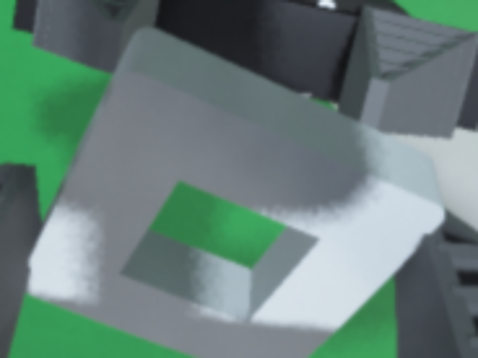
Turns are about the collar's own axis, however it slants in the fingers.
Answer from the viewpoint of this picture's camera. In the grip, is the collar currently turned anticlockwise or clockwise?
Clockwise
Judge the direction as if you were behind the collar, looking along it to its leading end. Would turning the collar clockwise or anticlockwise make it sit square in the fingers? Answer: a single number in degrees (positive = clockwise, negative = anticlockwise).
-22.1
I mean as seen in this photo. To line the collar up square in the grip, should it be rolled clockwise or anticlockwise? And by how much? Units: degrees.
22.1° anticlockwise
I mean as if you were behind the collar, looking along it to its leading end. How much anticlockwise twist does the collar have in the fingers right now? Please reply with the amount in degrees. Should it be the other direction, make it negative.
-22.1
